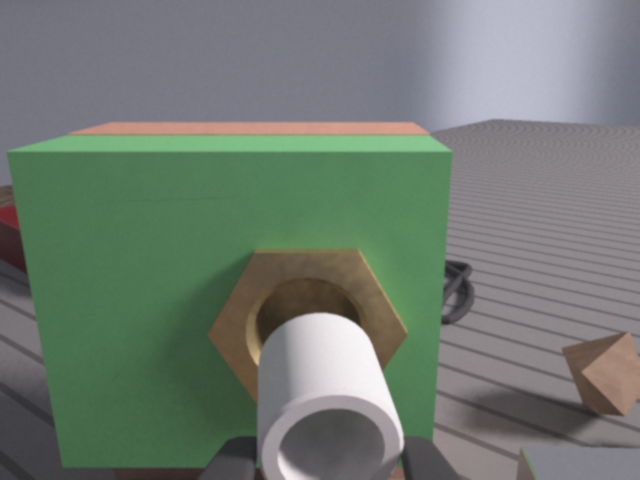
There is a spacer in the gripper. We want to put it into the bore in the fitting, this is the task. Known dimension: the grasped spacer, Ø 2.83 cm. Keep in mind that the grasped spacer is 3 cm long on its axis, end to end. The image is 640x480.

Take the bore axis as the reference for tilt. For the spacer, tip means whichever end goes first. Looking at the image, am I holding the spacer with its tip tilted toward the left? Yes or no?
Yes
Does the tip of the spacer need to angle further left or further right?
Further right
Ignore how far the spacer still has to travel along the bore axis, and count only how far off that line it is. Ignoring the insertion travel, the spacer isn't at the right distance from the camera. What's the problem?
It's too close to the camera.
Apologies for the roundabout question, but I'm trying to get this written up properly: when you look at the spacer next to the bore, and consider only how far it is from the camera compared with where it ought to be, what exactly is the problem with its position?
It's too close to the camera
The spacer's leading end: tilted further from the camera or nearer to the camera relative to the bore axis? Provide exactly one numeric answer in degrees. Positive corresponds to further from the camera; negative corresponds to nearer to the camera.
-2
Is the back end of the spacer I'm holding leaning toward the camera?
No.
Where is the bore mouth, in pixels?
[307, 335]
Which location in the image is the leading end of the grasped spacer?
[316, 365]
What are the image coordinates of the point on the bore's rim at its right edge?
[361, 338]
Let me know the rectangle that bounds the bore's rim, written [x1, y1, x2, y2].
[253, 285, 361, 382]
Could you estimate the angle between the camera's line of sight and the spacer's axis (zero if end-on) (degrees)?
34°
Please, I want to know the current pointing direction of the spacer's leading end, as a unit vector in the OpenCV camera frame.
[-0.12, -0.34, 0.93]
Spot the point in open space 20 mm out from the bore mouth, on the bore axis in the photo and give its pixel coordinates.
[304, 374]
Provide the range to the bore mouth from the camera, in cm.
14.9 cm
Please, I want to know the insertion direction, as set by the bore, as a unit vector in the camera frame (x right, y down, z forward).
[0.00, -0.30, 0.95]
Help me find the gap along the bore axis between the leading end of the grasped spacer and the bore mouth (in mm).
16.5 mm
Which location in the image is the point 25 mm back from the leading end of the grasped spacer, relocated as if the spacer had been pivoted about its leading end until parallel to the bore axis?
[314, 431]
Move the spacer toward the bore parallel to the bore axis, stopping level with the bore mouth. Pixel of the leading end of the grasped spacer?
[318, 333]
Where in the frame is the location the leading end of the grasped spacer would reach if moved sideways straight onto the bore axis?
[305, 367]
